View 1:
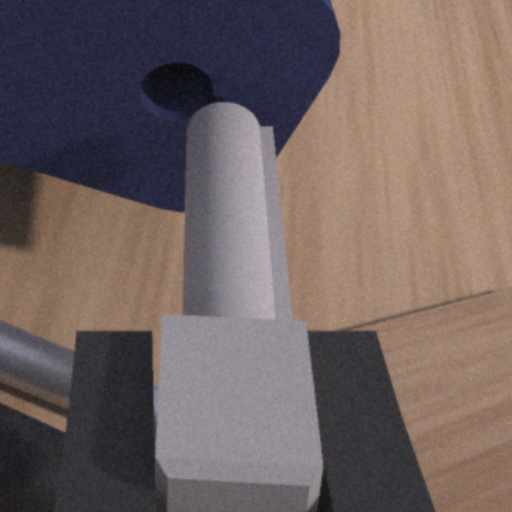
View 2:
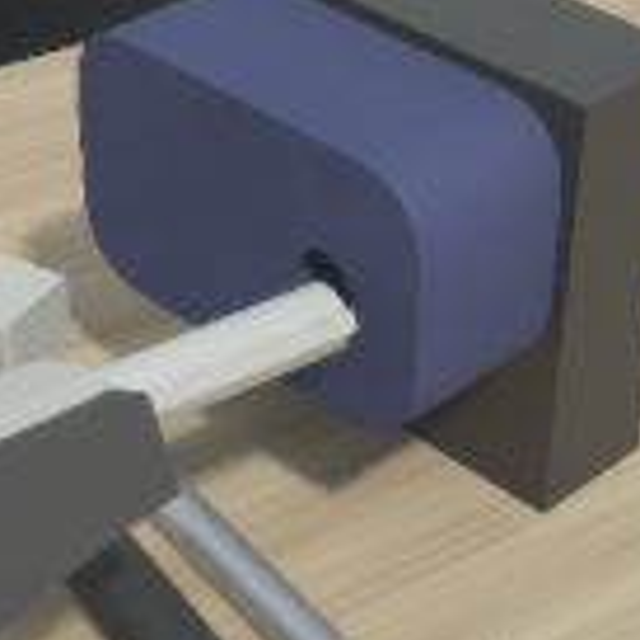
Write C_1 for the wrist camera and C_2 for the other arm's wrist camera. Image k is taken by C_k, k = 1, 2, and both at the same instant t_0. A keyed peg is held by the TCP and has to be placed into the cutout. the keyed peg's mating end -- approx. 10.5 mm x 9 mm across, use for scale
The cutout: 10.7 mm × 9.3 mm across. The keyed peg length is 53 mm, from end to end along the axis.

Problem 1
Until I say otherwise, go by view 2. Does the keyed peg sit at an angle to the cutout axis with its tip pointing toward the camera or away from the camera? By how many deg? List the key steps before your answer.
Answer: If it were straight, the keyed peg would be seen about 54° from end-on
It's seen about 55° from end-on
Its tail end leans 55 - 54 = 1° away from the camera, so its tip points toward the camera
Final answer: Toward, 1 degree
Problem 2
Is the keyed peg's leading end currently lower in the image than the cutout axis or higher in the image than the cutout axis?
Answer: Lower
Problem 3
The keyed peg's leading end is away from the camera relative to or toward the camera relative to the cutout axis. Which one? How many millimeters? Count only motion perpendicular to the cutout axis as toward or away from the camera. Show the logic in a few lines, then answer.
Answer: View 2: tip at [328, 315], cutout at [322, 282]
View 1: tip at [223, 130], cutout at [176, 91]
Let g be the gap along the axis, d the offset away from view 2's camera, and s the offset downward in view 2
s ≈ 4.1 mm
In view 2 it looks 1.3 mm out along the axis: 0.8 g + 0.6 d - 0.01 s = 1.3
In view 1 it looks 5.5 mm across the axis (right is positive): -0.95 d + 0.3 s = 5.5
Solving: g = 5.0 mm, d = -4.5 mm
Final answer: Toward, 4.5 mm
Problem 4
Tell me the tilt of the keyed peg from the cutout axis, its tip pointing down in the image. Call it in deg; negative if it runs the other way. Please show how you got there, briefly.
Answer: Tip at [328, 315]
20 mm back along its center line: [202, 367]
If it were straight, that would be at [211, 381]
The difference has a component of 16.9 px up in the image
At about 8.35 px/mm, that's 16.9 / 8.35 = 2.0 mm
Its tail end leans asin(2.0 / 20) = 6° that way, so its tip points down in the image
Final answer: 6
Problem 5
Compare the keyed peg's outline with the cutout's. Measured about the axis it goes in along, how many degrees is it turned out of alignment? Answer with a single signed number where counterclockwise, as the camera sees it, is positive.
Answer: +22 degrees
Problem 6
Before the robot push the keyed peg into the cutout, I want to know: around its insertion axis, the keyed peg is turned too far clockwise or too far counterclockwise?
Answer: Too far counterclockwise
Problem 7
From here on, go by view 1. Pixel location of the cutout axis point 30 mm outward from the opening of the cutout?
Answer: [187, 274]
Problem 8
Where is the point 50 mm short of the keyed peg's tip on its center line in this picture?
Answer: [233, 492]
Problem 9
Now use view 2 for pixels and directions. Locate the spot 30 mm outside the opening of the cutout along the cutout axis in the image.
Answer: [146, 378]
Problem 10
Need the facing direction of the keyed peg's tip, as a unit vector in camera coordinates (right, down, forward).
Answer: [0.76, -0.35, 0.55]
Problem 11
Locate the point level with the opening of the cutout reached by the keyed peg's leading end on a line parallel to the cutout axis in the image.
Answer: [355, 300]
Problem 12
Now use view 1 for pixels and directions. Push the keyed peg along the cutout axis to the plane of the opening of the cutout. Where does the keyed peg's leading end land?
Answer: [220, 105]
